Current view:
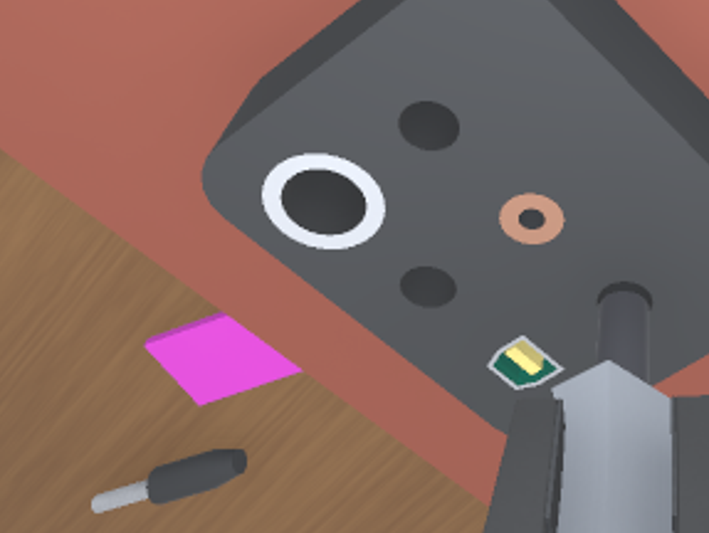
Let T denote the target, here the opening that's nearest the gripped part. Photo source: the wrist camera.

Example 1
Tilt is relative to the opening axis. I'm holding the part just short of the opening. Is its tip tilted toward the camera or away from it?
Toward the camera.
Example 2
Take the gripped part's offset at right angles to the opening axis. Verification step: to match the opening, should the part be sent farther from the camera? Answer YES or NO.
YES
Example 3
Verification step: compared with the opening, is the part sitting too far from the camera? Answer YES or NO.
NO
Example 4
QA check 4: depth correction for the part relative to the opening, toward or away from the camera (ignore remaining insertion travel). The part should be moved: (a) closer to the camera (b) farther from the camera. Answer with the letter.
b
